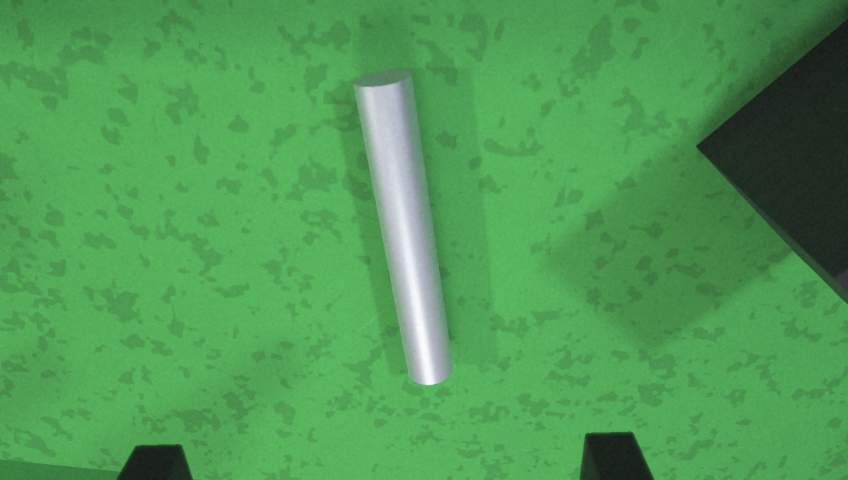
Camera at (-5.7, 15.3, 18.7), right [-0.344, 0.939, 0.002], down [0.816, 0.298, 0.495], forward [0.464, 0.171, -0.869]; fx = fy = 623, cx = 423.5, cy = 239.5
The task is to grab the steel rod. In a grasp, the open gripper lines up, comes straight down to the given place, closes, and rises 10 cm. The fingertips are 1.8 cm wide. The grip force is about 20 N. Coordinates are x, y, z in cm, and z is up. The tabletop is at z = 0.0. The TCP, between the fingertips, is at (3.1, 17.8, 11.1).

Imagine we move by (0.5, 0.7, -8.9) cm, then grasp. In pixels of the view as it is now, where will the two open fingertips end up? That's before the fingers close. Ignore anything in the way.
(307, 255) and (531, 248)

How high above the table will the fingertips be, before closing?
2.2 cm

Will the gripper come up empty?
Yes

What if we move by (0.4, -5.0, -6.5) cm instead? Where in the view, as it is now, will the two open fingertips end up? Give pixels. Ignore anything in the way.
(78, 237) and (343, 228)

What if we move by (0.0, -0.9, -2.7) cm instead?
(192, 364) and (514, 354)
